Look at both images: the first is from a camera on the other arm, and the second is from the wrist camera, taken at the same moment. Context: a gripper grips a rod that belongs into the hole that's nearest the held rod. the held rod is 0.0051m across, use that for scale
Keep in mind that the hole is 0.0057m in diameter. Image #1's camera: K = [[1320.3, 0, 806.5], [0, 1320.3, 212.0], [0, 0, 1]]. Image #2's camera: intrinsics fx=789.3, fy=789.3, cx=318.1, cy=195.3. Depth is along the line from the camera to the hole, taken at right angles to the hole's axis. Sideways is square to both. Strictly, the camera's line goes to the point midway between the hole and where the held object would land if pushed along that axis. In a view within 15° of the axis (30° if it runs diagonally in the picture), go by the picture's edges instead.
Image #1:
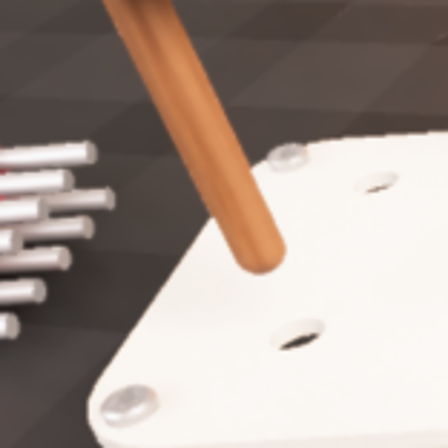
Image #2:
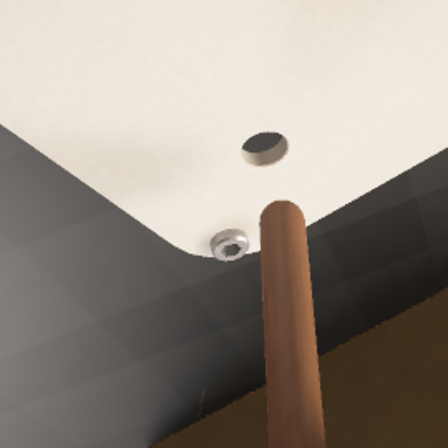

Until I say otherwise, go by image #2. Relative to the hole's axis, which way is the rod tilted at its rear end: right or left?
Left

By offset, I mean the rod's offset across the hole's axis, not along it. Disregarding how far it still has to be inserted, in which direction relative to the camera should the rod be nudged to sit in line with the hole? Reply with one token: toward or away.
toward

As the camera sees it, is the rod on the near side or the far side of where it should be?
the far side
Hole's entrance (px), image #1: (297, 332)
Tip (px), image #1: (270, 271)
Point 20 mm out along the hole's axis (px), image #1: (240, 166)
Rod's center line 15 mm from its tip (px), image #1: (205, 138)
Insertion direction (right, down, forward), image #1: [0.07, 0.85, 0.53]
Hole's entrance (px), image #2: (264, 150)
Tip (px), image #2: (281, 204)
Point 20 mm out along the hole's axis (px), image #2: (307, 287)
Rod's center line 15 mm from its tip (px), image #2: (288, 320)
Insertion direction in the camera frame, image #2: [-0.27, -0.74, 0.62]
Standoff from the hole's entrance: 8.1 mm
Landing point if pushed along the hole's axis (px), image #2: (264, 153)
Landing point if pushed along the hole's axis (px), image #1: (292, 335)

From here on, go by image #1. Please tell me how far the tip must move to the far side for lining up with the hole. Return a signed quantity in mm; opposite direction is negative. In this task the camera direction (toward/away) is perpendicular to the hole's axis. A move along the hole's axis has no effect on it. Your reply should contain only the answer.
0.4

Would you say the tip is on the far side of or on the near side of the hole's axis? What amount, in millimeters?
0.4 mm to the near side
